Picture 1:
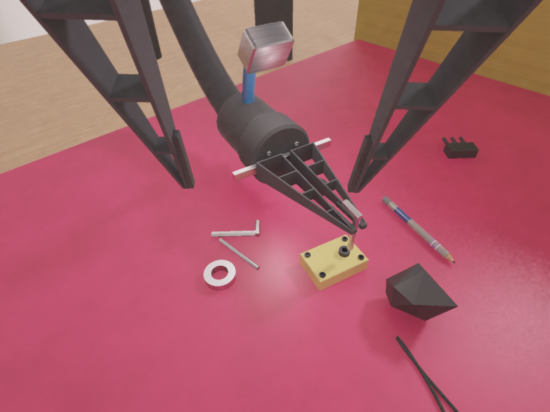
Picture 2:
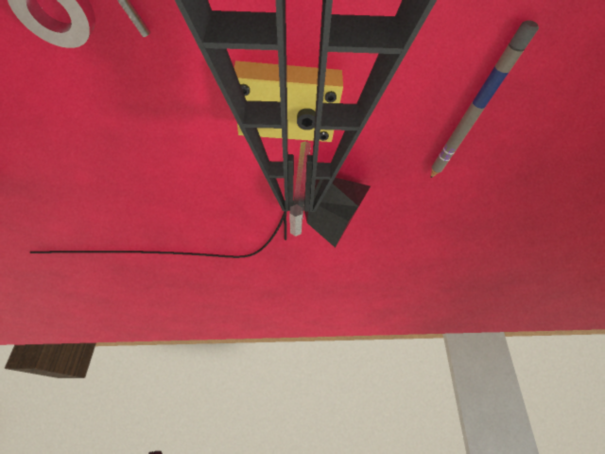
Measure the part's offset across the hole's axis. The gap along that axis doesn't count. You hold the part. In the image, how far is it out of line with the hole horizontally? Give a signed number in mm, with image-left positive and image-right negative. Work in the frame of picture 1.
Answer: -5 mm
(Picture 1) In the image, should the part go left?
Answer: Yes
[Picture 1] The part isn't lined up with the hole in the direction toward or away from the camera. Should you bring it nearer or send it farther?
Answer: Farther
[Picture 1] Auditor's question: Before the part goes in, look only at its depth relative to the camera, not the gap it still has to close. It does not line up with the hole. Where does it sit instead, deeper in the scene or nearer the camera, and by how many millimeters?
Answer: Nearer the camera, 5 mm
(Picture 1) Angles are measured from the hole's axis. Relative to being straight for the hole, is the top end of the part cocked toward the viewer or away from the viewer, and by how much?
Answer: Toward the viewer, 7°
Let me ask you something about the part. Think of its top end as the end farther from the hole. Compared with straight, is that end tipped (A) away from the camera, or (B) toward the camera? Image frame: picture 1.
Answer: B
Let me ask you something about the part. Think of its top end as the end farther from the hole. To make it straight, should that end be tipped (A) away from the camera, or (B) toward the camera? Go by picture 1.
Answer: A
